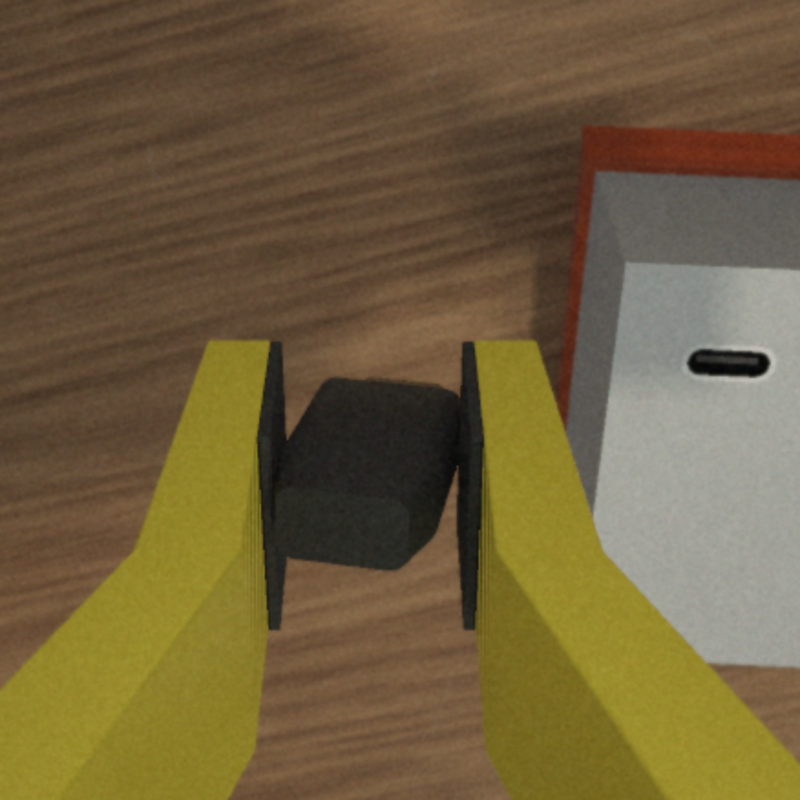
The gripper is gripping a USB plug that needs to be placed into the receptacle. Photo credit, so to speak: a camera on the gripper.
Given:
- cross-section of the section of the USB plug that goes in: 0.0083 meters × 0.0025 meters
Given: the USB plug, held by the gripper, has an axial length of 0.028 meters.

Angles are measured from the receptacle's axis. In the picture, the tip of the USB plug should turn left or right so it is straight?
left
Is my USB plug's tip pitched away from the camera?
Yes.
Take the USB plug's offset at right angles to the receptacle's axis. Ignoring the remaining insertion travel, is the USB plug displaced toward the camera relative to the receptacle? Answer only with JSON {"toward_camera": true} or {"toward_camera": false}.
{"toward_camera": true}
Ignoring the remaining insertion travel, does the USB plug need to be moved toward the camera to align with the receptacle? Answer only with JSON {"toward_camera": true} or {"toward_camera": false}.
{"toward_camera": false}
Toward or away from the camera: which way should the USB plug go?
Away from the camera
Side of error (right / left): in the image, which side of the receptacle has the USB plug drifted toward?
Left
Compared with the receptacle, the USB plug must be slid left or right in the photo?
Right
